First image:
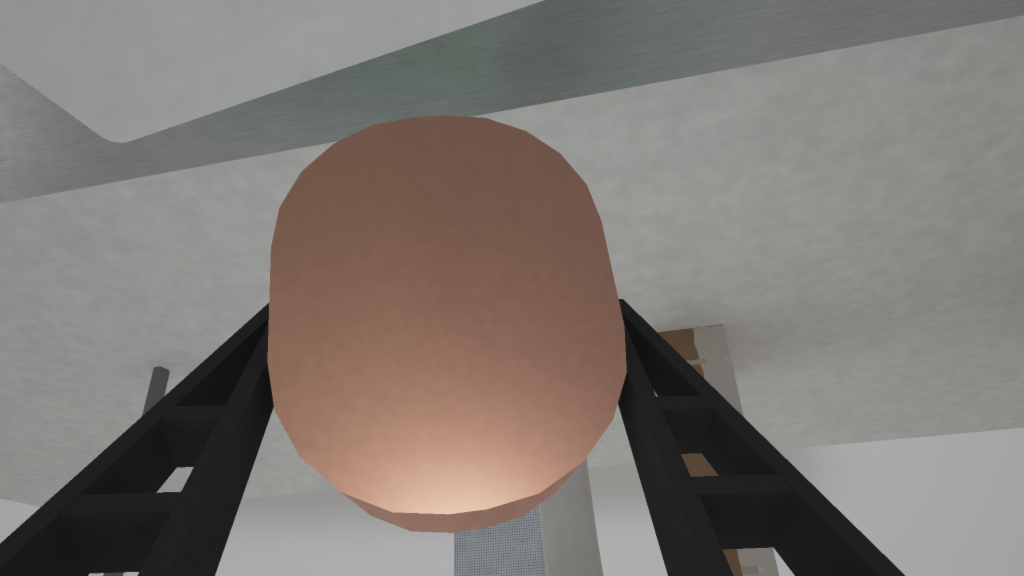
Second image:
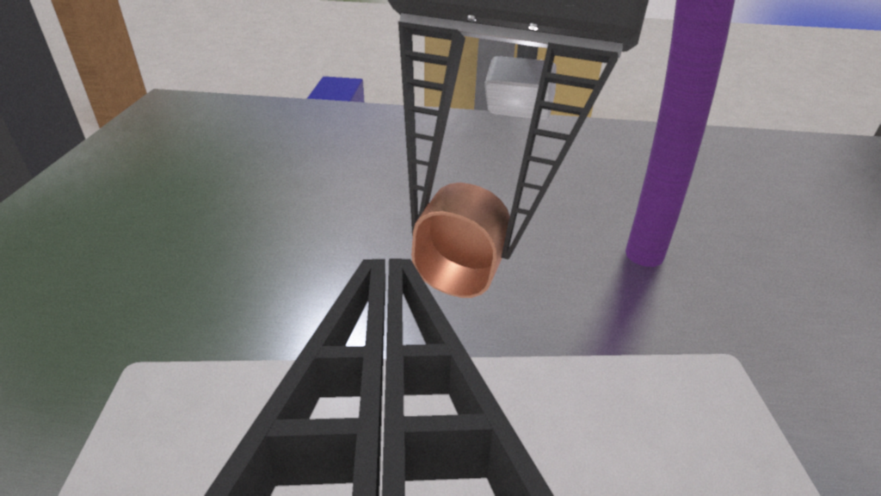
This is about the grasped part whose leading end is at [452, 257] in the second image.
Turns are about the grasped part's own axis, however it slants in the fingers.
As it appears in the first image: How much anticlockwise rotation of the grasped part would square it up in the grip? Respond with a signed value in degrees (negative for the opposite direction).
-5

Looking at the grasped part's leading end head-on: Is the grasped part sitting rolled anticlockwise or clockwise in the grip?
Clockwise

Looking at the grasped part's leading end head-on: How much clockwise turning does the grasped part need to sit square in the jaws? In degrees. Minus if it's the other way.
-5
